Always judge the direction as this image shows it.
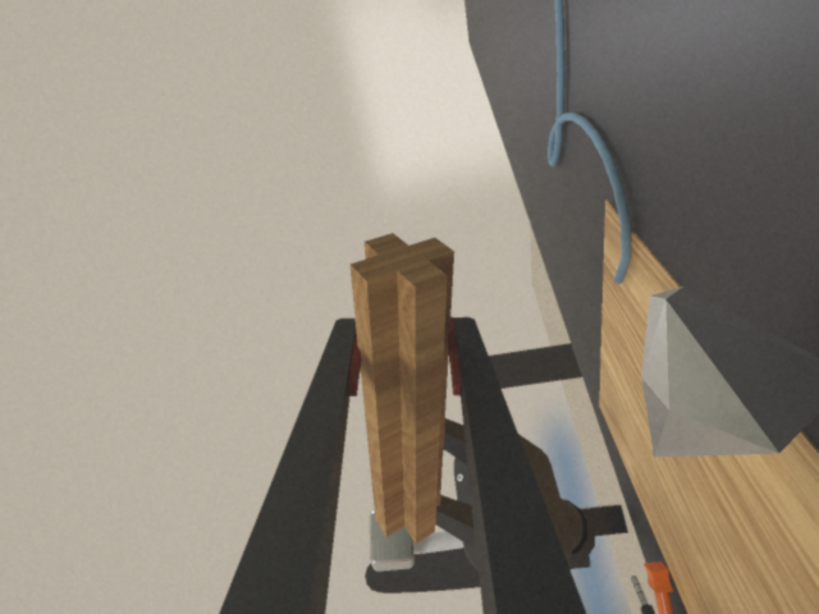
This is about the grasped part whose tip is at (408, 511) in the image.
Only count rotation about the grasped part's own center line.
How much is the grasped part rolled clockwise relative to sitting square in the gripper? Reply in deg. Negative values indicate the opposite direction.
-31.8
